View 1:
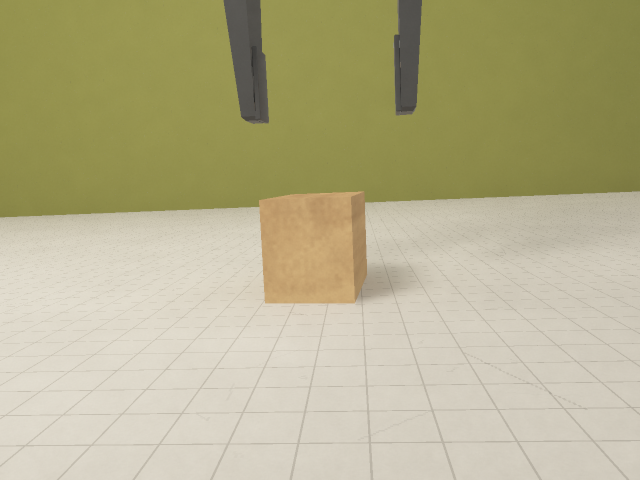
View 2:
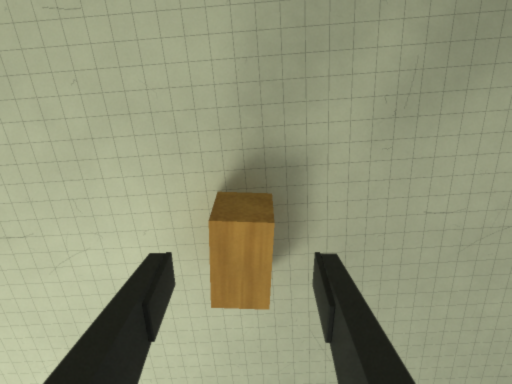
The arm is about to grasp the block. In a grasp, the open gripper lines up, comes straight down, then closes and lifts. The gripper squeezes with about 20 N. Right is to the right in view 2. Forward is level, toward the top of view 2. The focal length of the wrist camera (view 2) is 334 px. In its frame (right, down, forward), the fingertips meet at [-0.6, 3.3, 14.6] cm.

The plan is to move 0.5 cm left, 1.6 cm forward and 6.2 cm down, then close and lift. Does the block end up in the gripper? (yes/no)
no

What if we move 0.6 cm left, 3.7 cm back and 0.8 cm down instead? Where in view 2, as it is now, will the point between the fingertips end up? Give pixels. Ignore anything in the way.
[234, 320]

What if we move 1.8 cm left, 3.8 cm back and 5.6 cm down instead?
[219, 265]

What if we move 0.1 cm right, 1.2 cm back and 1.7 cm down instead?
[246, 268]

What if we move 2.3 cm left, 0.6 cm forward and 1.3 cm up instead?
[183, 275]

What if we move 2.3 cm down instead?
[245, 241]

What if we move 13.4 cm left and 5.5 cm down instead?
[22, 211]

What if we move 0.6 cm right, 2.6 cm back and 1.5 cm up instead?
[257, 339]

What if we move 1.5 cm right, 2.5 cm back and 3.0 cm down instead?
[273, 274]
